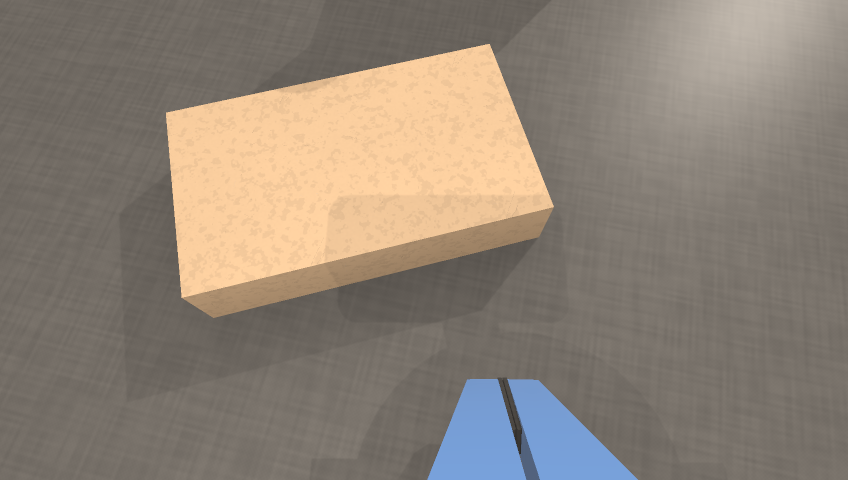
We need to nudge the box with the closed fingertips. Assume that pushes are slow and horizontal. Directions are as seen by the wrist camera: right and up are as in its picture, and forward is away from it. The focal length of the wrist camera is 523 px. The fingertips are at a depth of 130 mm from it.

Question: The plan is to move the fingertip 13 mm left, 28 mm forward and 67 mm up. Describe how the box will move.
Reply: It slides, and turns counterclockwise by about 30° (seen from above).

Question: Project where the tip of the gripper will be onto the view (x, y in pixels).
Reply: (445, 138)

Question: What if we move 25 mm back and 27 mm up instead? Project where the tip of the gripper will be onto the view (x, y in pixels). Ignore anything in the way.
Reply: (519, 289)

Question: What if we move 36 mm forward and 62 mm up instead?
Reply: (484, 161)

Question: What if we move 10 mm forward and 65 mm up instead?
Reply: (495, 132)

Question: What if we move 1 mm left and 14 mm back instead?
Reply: (506, 406)

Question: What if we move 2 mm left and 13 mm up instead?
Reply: (494, 335)
